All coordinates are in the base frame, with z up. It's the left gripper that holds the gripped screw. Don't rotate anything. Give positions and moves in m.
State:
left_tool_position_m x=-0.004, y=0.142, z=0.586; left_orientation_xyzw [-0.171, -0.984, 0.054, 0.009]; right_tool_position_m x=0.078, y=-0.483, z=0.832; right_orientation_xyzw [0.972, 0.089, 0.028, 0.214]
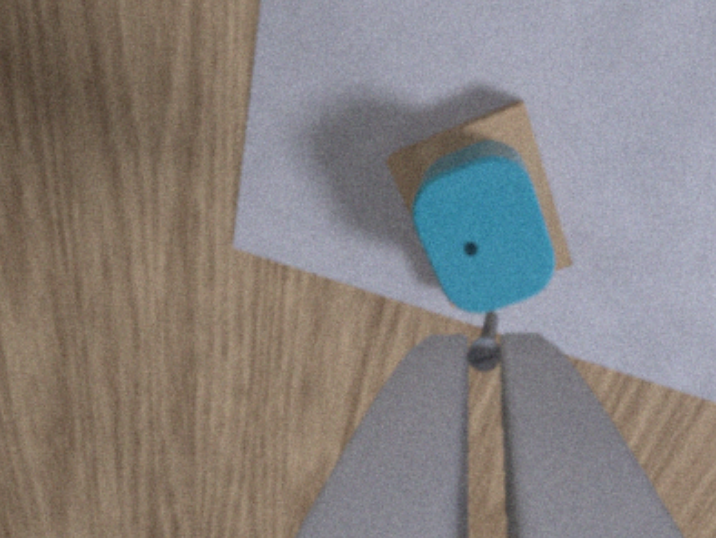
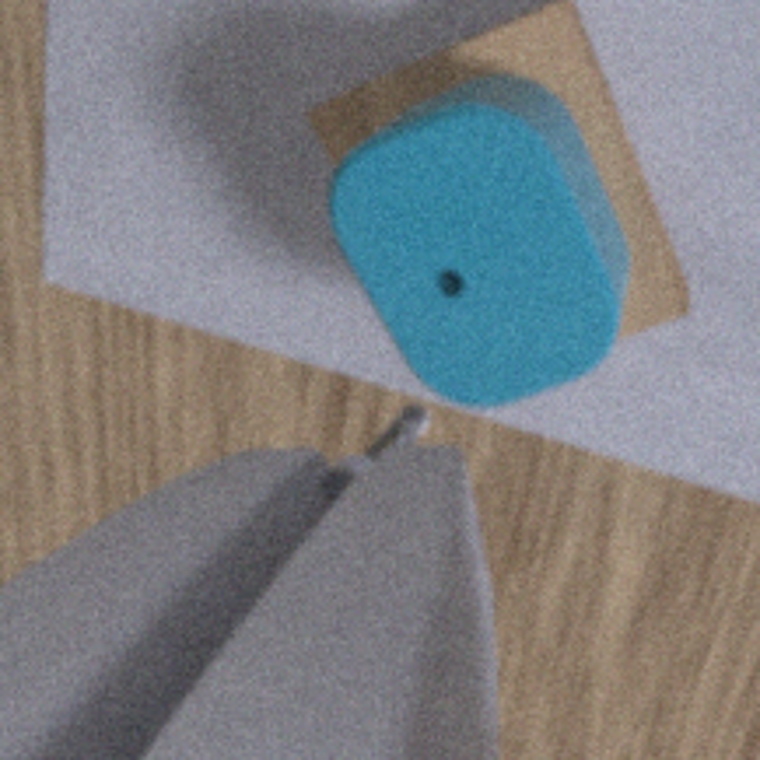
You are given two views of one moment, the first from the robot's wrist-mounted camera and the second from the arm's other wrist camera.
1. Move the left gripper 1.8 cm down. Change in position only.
x=0.000, y=0.000, z=-0.018
